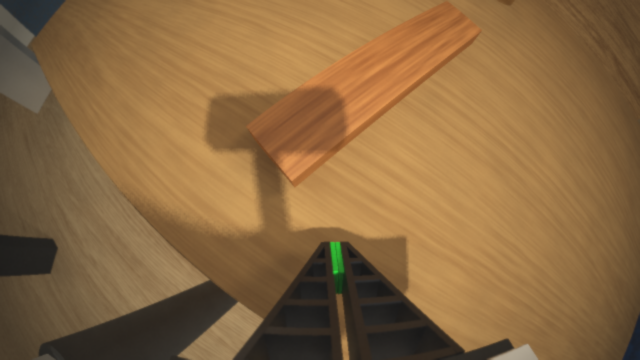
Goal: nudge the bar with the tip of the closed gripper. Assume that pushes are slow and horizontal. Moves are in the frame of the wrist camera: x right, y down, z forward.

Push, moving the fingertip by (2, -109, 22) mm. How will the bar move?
It slides, and turns clockwise by about 25° (seen from above).
